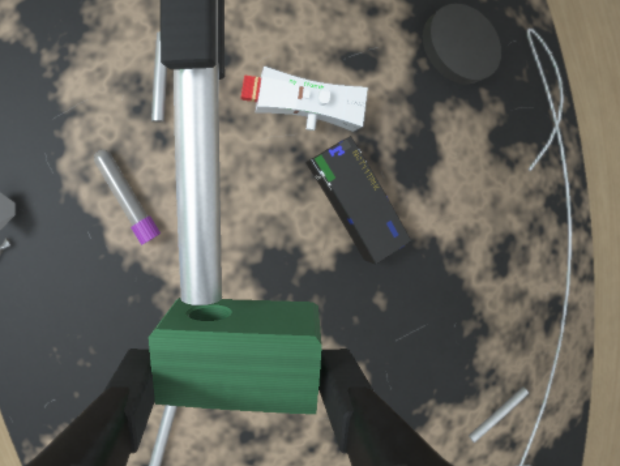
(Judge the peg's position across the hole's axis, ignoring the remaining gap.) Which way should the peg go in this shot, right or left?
It should go right.
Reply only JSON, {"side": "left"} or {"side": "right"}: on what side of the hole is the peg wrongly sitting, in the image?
{"side": "left"}
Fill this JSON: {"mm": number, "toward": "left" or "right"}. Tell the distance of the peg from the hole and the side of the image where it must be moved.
{"mm": 1.5, "toward": "right"}
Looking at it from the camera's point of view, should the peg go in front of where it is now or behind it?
behind
